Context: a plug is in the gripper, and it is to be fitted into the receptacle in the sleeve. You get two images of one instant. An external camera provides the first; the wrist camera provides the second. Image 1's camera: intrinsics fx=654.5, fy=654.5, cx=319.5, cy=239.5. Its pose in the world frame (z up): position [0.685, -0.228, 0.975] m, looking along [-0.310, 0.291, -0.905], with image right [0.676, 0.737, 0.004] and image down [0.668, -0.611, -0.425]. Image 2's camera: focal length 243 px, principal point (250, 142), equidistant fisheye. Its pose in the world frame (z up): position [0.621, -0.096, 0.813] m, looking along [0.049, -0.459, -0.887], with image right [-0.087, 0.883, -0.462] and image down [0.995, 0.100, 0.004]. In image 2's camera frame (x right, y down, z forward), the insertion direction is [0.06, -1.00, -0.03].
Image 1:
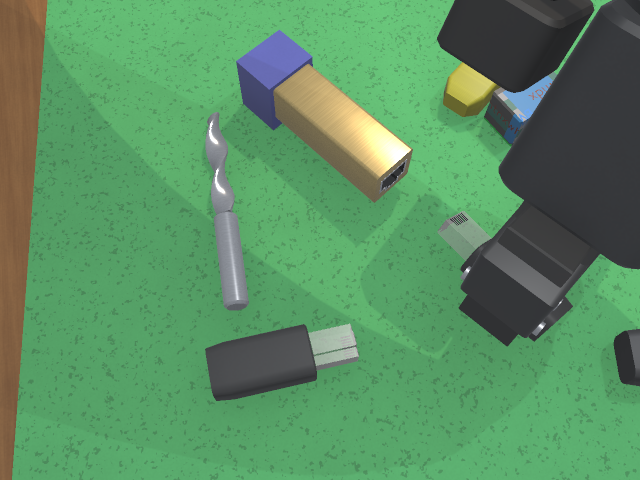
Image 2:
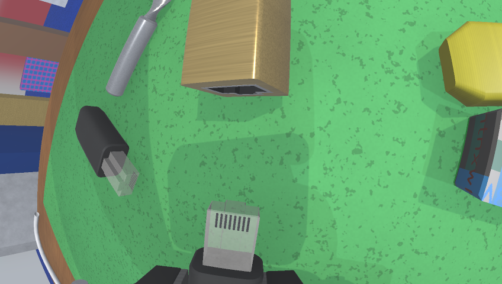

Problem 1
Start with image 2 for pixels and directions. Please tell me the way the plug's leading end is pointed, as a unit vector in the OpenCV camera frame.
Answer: [0.13, -0.99, -0.08]

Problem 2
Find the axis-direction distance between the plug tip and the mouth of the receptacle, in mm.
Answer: 26.8 mm

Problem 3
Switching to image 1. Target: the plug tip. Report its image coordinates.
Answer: (450, 221)

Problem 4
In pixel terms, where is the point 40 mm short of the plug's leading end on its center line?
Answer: (533, 303)

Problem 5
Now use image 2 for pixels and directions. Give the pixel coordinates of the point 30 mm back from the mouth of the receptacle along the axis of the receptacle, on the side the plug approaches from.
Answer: (229, 219)

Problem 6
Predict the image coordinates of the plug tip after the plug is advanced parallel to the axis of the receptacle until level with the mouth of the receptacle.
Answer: (241, 89)

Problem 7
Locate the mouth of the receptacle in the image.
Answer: (237, 89)

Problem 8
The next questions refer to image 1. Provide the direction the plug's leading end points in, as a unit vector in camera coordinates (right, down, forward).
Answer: [-0.63, -0.70, 0.32]

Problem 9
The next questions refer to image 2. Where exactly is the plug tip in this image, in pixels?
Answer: (234, 208)

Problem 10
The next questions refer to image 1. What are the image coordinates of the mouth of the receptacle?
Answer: (393, 176)

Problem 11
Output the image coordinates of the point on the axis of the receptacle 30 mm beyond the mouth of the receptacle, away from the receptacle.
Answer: (454, 228)

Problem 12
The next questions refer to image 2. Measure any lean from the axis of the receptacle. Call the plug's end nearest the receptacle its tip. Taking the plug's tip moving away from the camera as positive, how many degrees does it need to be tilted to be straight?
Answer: 3°

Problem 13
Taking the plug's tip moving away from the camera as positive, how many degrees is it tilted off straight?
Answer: -3°

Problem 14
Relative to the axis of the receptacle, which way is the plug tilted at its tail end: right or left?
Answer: left

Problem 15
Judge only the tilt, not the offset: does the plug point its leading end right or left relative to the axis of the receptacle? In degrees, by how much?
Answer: right, 4°

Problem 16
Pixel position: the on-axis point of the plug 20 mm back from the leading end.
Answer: (225, 277)

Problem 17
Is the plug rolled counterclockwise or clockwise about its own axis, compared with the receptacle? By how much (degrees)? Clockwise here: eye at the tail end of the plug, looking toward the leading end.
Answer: clockwise, 27°

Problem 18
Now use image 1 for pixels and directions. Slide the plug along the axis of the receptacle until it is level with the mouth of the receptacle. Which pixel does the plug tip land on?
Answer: (395, 174)

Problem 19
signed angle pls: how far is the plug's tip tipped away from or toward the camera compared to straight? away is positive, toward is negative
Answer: +2°

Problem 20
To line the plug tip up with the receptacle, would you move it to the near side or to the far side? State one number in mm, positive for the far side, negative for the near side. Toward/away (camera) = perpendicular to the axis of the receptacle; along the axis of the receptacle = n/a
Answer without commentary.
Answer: -0.5
